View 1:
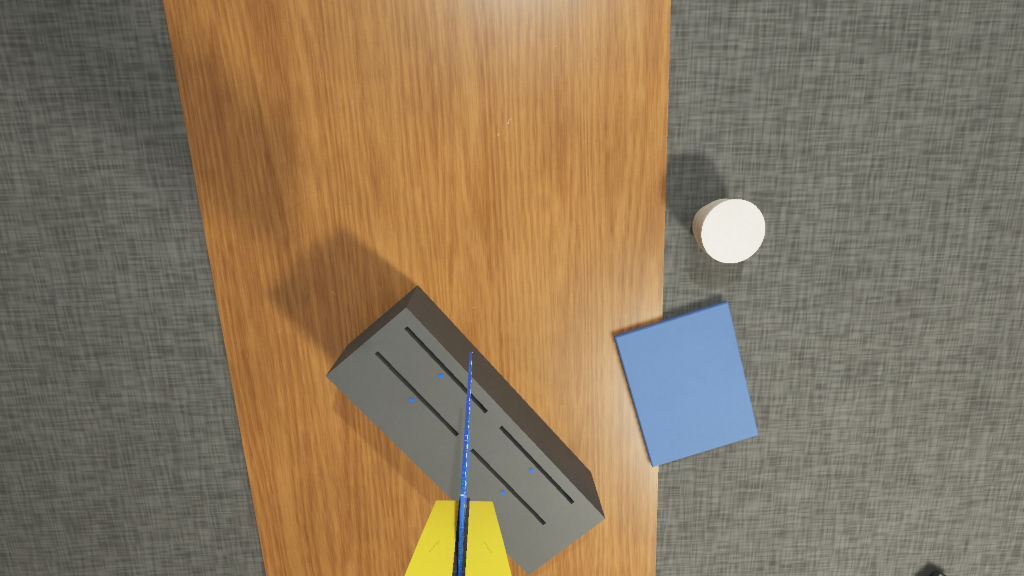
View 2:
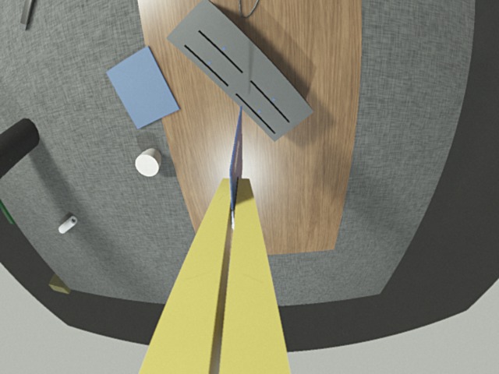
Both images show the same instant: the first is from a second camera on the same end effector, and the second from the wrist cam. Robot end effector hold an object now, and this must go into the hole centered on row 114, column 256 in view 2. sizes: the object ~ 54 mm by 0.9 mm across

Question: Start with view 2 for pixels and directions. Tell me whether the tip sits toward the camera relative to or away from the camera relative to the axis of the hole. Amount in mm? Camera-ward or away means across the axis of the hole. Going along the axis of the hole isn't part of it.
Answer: Away, 2.4 mm
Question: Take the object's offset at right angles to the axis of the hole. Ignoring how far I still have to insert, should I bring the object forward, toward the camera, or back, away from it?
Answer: I should bring it forward.
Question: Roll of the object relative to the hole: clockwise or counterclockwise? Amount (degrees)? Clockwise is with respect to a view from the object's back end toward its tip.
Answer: Clockwise, 43°
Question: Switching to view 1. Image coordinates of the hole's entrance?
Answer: [447, 370]
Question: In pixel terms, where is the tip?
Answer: [468, 420]
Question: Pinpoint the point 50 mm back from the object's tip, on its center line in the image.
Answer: [464, 503]
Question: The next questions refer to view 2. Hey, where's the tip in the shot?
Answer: [241, 138]
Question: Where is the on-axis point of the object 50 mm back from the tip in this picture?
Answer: [237, 175]
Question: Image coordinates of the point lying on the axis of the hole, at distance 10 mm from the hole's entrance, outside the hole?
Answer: [256, 117]
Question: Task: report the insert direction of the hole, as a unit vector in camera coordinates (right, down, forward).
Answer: [0.01, -0.59, 0.80]
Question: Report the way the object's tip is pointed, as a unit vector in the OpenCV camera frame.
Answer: [0.02, -0.60, 0.80]
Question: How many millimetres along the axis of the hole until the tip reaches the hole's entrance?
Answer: 51.2 mm
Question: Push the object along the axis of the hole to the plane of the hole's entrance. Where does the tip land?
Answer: [244, 116]
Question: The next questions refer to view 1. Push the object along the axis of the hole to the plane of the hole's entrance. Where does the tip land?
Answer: [472, 367]
